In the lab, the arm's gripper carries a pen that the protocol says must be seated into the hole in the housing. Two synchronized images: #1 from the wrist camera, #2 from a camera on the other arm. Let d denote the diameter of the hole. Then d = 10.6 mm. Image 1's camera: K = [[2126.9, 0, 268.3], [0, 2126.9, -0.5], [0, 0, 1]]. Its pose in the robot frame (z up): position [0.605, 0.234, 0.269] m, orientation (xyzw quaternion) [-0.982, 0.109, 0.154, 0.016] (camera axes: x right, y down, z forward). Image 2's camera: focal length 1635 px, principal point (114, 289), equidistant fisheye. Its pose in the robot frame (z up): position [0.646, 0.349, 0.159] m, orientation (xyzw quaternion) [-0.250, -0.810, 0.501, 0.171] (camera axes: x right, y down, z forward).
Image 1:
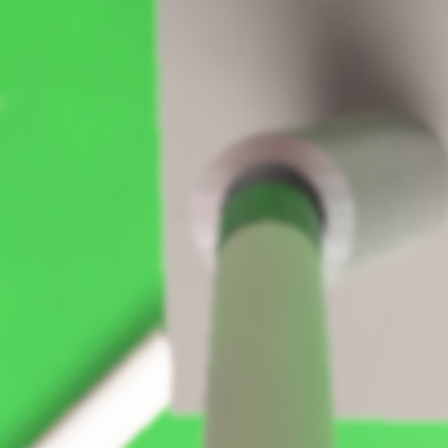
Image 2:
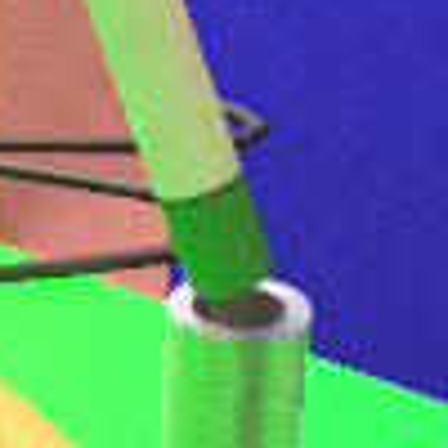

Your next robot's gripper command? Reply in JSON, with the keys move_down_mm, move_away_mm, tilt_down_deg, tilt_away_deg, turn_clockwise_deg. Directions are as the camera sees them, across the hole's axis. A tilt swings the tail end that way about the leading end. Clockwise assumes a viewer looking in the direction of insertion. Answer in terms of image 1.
{"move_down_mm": -0.8, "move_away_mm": 0.2, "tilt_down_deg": -17, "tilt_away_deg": 13, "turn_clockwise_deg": 0}
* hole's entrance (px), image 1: (272, 218)
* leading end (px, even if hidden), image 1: (268, 228)
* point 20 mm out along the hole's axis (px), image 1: (201, 241)
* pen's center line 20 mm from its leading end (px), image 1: (268, 304)
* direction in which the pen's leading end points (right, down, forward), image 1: [0.00, -0.21, 0.98]
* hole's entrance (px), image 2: (239, 306)
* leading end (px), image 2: (234, 283)
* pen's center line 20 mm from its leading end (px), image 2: (175, 116)
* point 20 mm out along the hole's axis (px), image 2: (250, 136)
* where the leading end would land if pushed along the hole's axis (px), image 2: (232, 304)
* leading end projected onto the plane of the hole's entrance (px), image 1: (277, 226)
